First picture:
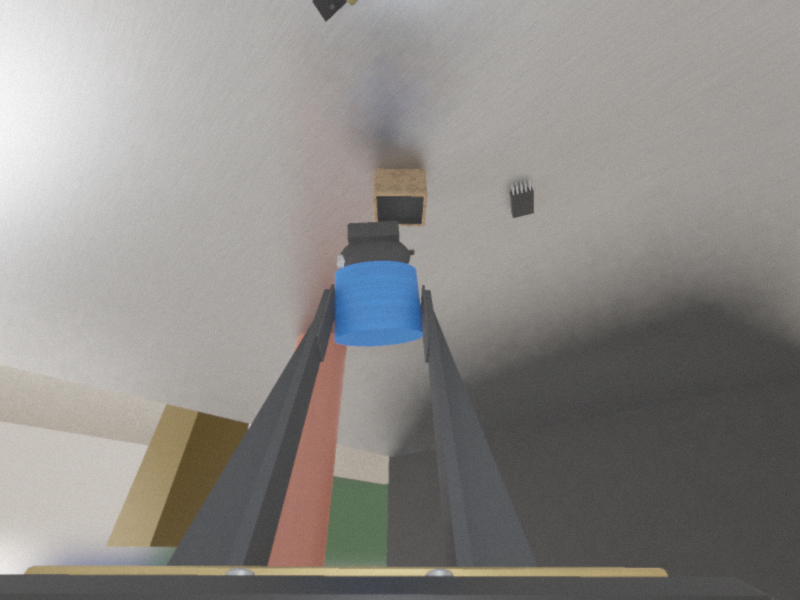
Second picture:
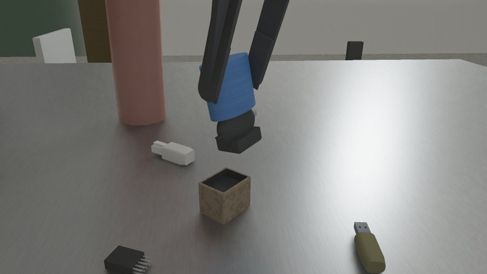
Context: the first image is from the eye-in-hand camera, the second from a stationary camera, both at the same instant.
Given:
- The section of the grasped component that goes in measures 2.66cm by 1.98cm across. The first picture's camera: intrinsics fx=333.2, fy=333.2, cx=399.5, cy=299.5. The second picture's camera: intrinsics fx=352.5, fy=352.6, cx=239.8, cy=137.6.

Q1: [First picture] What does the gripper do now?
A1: Swing the grasped component's rear end 5° left and 9° towards the camera, pivoting on its tip. Shift the grasped component 14 mm right and 2 mm away from the camera. Then guide it straight in.
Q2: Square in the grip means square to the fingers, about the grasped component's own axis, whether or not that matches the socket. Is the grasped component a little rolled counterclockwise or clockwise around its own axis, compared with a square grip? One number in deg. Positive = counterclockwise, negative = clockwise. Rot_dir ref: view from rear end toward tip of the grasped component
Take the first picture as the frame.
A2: 0
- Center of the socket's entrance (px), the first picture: (399, 210)
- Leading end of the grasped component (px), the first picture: (373, 233)
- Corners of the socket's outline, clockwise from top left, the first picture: (376, 195), (424, 196), (421, 224), (377, 223)
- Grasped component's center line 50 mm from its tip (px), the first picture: (378, 316)
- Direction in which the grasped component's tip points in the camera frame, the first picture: [-0.08, -0.89, 0.45]
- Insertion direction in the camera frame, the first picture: [0.00, -0.80, 0.60]
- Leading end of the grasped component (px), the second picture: (240, 144)
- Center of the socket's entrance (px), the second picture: (225, 179)
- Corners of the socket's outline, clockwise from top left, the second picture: (201, 182), (226, 168), (248, 176), (223, 192)
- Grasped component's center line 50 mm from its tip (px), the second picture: (227, 75)
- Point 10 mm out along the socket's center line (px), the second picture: (224, 167)
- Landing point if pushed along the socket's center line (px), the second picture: (240, 173)
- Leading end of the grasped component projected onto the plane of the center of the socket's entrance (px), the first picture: (375, 206)
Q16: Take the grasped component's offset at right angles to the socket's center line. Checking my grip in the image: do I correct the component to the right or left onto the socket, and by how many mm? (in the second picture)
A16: Left, 11 mm
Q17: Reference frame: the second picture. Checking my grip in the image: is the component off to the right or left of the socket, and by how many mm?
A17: Right, 11 mm
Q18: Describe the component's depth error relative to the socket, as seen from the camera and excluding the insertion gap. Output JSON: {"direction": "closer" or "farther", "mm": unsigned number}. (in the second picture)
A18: {"direction": "farther", "mm": 9}
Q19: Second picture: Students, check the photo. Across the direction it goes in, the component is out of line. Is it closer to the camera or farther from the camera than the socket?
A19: Farther
